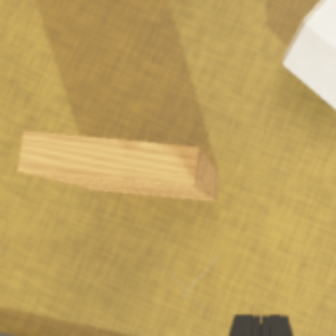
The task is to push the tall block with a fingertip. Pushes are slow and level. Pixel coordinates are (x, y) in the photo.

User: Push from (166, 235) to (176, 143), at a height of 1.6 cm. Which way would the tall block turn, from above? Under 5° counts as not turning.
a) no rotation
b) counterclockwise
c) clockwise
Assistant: b
